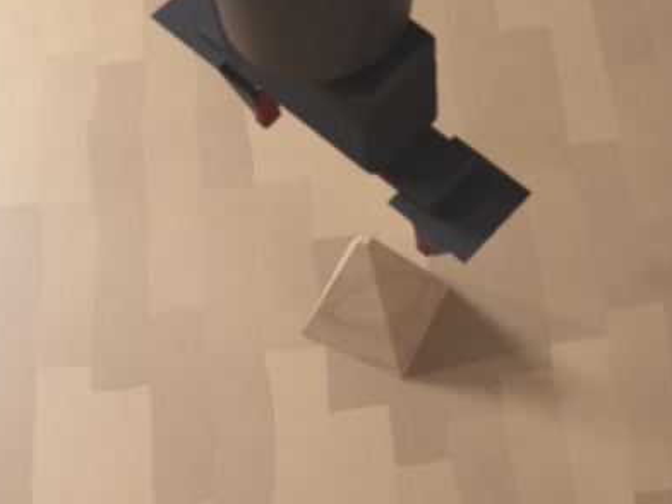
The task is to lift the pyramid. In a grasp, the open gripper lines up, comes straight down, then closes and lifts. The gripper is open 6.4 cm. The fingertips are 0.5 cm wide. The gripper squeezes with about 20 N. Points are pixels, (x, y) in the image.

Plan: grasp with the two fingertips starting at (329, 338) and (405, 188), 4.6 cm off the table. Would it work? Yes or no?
Yes
